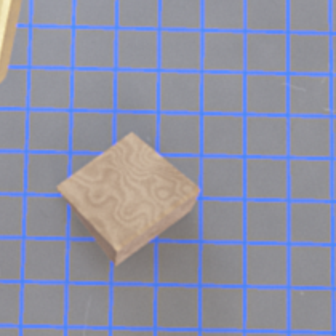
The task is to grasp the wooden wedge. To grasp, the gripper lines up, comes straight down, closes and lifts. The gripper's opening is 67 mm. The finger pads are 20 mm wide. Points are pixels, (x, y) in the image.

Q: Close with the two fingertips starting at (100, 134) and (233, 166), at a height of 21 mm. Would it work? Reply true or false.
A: false
